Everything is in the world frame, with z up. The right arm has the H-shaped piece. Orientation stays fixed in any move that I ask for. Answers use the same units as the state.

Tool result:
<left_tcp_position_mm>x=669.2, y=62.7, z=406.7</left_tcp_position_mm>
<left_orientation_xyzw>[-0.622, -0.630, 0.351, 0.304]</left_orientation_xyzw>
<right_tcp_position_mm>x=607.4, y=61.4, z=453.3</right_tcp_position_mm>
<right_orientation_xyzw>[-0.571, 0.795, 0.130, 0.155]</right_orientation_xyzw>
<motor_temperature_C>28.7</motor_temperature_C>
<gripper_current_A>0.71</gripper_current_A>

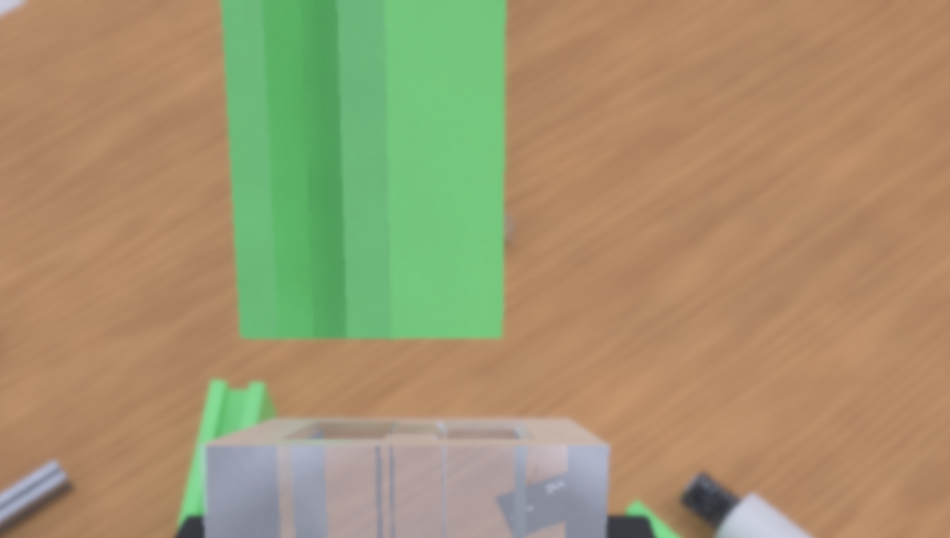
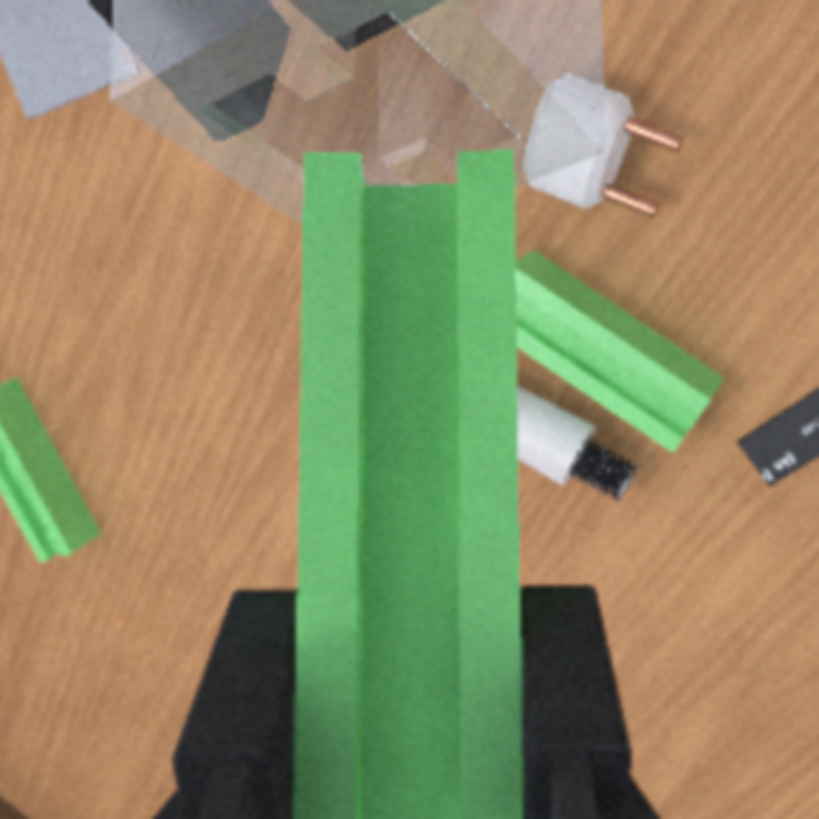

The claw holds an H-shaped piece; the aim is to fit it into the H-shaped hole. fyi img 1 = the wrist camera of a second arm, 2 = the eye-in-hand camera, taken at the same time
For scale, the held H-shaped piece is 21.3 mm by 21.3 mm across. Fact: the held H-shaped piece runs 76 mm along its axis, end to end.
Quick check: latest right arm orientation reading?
[-0.571, 0.795, 0.130, 0.155]
